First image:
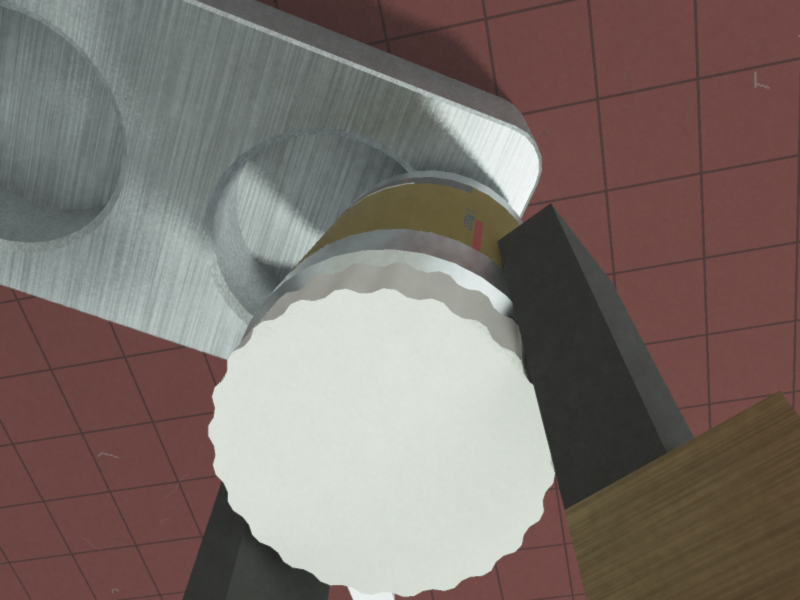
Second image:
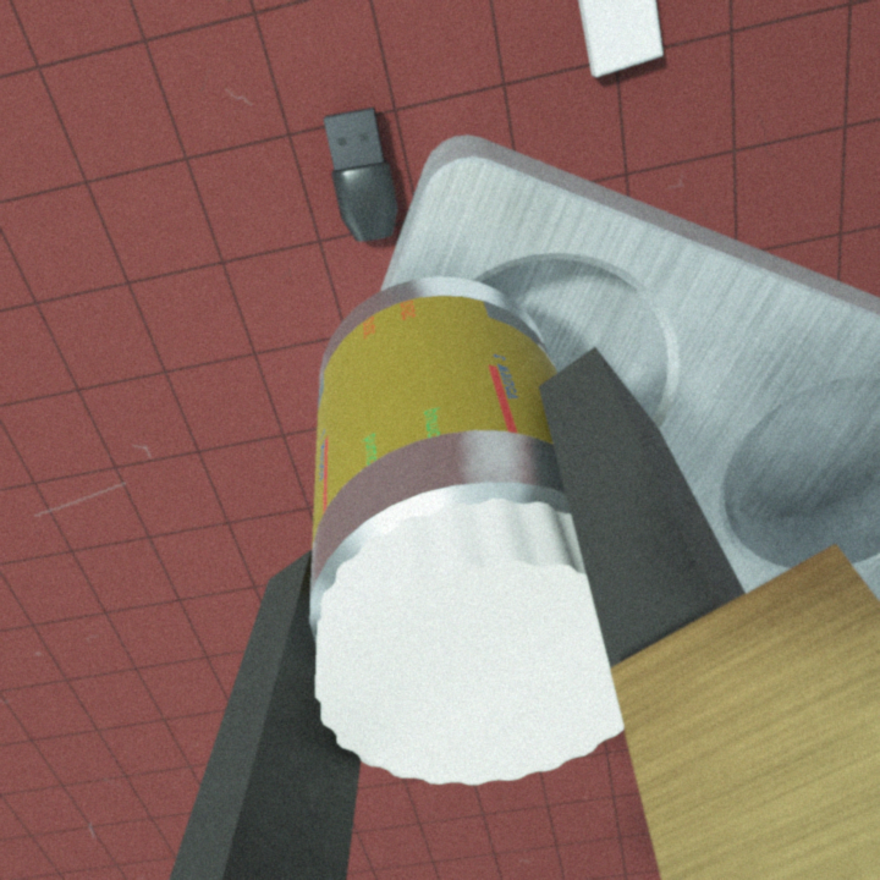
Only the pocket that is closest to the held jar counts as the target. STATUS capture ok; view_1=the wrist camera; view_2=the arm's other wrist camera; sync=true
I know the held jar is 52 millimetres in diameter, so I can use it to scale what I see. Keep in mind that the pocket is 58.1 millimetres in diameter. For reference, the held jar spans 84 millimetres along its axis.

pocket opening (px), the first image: (325, 250)
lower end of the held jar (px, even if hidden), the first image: (430, 274)
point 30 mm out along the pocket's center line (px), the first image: (307, 303)
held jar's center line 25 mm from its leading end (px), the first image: (420, 309)
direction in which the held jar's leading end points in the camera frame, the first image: [0.13, -0.33, 0.93]
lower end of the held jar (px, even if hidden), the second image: (434, 379)
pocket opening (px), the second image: (547, 382)
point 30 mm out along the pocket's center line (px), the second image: (566, 443)
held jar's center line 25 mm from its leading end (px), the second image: (446, 443)
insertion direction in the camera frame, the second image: [0.00, -0.49, 0.87]
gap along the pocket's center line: 6.0 mm
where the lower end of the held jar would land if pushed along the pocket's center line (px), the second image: (434, 369)
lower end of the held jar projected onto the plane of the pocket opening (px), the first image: (430, 264)

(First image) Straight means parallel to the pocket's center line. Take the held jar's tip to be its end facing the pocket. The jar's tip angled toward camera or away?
away

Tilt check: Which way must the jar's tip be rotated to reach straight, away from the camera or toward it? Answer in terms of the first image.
The tip must be rotated 6° toward the camera.

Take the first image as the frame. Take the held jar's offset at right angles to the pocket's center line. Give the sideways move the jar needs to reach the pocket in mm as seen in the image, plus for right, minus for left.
-27.0 mm

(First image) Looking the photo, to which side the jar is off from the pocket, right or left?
Right

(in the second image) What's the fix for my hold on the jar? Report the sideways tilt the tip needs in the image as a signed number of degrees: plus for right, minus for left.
4°

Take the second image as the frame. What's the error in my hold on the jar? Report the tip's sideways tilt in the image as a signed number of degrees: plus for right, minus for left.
-4°
